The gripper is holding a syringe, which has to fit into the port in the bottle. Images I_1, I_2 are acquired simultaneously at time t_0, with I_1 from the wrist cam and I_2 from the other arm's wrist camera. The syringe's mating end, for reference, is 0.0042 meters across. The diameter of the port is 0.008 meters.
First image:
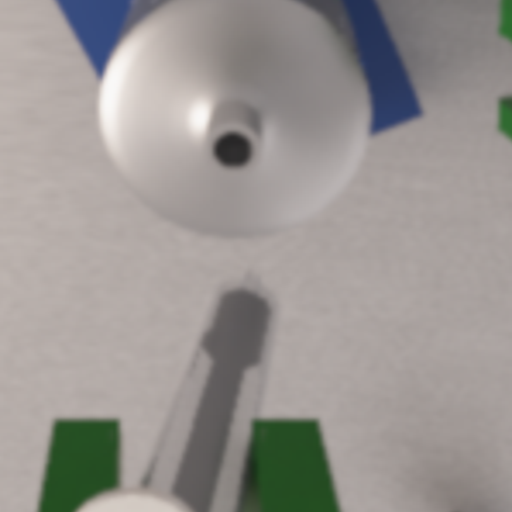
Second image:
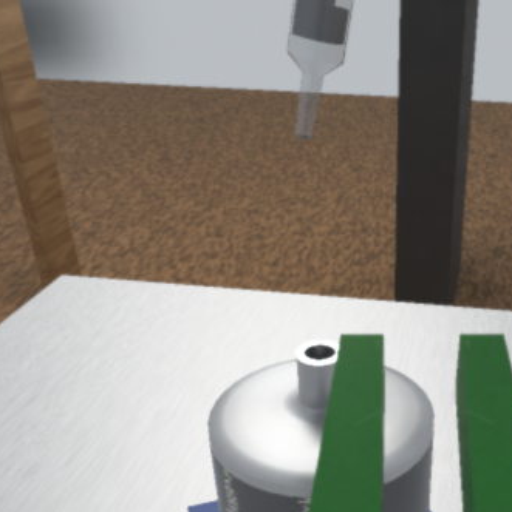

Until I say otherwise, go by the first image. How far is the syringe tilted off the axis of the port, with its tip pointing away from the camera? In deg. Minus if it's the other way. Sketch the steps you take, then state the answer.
Tip at (251, 281)
50 mm back along its center line: (214, 414)
If it were straight, that would be at (246, 482)
The difference has a component of 60.7 px closer to the camera
At about 6.74 px/mm, that's 60.7 / 6.74 = 9.0 mm
Its tail end leans asin(9.0 / 50) = 10° that way, so its tip points farther from the camera
So: 10
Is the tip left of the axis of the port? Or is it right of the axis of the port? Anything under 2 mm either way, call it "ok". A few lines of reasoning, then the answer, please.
Tip at (251, 281), port at (233, 150)
Gap along the axis ≈ 52.9 mm
Pushed straight in, it lands at (253, 153)
Its miss has a component of 20.9 px right
Scale that way ≈ 5.07 px/mm
Offset = 20.9 / 5.07 = 4.1 mm
So: right
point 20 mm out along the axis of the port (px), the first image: (230, 191)
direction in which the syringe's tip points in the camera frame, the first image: [0.17, -0.46, 0.87]
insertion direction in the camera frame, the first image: [0.08, -0.62, 0.78]
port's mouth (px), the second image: (319, 352)
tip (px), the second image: (303, 136)
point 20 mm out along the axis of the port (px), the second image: (316, 277)
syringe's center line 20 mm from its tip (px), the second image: (319, 30)
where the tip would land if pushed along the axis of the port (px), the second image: (314, 360)
